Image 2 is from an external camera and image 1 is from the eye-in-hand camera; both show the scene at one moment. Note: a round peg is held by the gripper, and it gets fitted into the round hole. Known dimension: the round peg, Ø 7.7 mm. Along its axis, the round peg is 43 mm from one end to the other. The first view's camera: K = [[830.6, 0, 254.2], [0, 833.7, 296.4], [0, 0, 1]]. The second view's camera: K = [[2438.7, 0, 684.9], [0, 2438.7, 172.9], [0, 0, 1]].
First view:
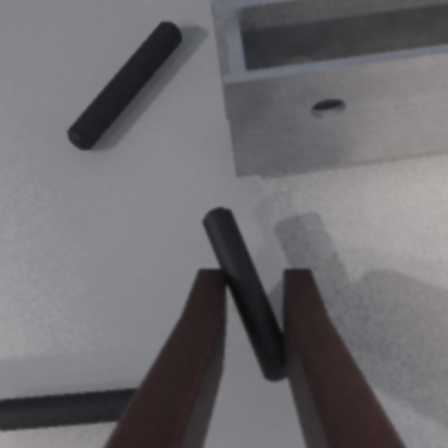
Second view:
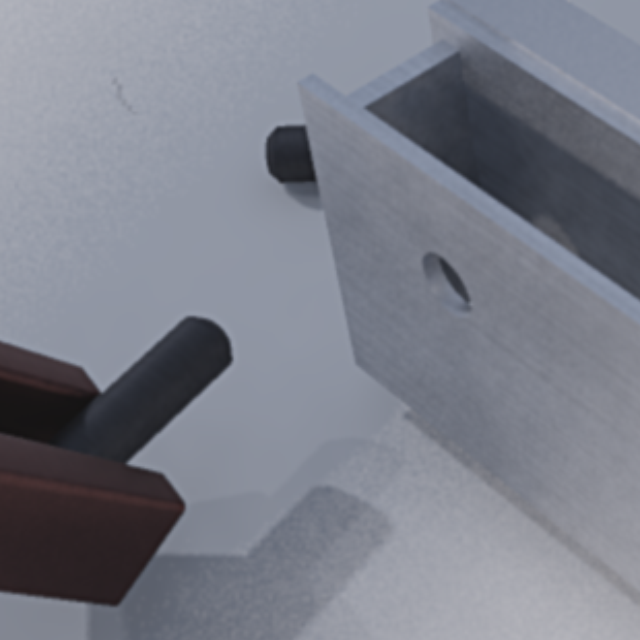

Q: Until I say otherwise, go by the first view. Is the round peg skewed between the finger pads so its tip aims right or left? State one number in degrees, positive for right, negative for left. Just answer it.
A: -21
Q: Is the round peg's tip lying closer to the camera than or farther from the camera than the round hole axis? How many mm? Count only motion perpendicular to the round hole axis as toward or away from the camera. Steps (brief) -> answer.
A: The first view: tip at (215, 212), round hole at (328, 108)
The second view: tip at (214, 335), round hole at (446, 285)
Let g be the gap along the axis, d the offset away from the first view's camera, and s the offset to the right in the first view
s ≈ -29.5 mm
In the first view it looks 18.4 mm out along the axis: 0.86 g + 0.5 d + 0.04 s = 18.4
In the second view it looks -9.8 mm across the axis (down is positive): 0.71 d + 0.7 s = -9.8
Solving: g = 13.9 mm, d = 15.3 mm
Answer: 15.3 mm farther
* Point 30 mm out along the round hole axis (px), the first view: (350, 230)
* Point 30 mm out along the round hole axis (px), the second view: (216, 435)
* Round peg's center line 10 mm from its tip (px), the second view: (155, 389)
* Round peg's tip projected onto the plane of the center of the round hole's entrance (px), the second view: (310, 275)
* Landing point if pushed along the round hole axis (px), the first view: (208, 161)
